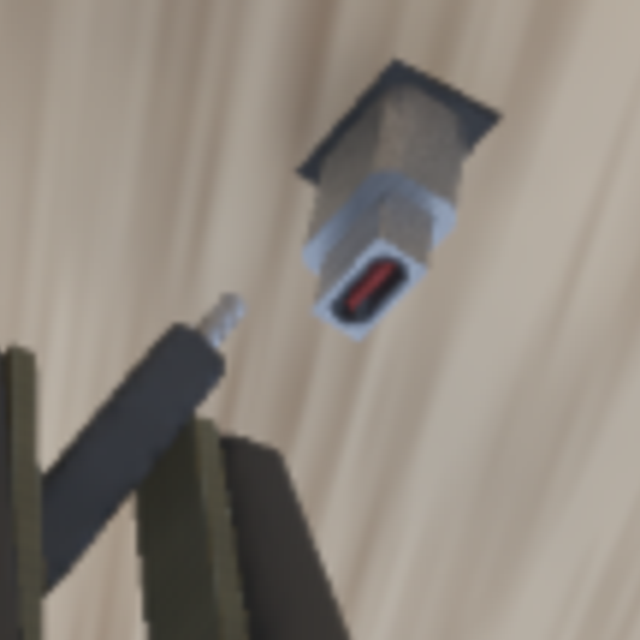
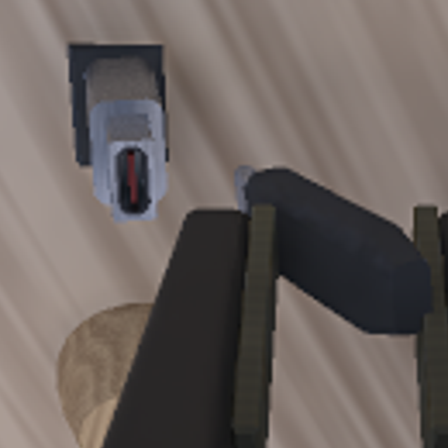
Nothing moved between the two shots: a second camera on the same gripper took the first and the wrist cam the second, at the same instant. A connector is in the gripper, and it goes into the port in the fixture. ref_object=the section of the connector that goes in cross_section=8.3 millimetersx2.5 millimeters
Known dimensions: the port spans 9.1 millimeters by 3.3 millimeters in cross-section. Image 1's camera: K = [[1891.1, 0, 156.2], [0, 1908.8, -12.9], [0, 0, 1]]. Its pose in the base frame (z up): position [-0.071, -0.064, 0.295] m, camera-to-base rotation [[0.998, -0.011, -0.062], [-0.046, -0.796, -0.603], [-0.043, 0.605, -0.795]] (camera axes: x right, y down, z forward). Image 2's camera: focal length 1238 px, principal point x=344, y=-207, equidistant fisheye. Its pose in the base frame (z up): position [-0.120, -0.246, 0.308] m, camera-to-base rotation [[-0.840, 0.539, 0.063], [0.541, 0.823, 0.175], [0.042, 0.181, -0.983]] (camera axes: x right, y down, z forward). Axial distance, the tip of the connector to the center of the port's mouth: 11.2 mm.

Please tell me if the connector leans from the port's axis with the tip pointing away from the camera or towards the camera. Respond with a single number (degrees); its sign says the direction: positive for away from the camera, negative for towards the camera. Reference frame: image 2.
9
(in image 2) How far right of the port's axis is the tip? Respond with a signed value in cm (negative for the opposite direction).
1.28
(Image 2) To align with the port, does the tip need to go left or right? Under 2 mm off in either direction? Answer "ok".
Left
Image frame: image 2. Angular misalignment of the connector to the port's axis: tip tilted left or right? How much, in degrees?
17° left
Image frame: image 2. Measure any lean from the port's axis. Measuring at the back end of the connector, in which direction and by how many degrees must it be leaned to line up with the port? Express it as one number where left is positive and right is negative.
+17°
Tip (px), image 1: x=221, y=317
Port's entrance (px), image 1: x=369, y=291
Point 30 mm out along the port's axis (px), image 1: x=327, y=534
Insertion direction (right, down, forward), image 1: [0.20, -0.51, 0.83]
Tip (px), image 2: x=245, y=197
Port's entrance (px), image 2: x=133, y=181
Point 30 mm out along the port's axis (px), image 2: x=155, y=314
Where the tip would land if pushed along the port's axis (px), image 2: x=231, y=155
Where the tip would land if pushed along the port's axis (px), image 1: x=242, y=238
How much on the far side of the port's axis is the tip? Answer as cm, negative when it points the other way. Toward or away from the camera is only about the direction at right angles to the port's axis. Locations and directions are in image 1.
-0.27
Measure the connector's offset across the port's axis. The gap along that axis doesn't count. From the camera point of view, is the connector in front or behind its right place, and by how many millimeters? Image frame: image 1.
In front, 2.7 mm
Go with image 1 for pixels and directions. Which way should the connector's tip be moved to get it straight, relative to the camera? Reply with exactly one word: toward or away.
away
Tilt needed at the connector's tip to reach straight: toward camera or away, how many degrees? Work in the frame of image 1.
Away, 4°
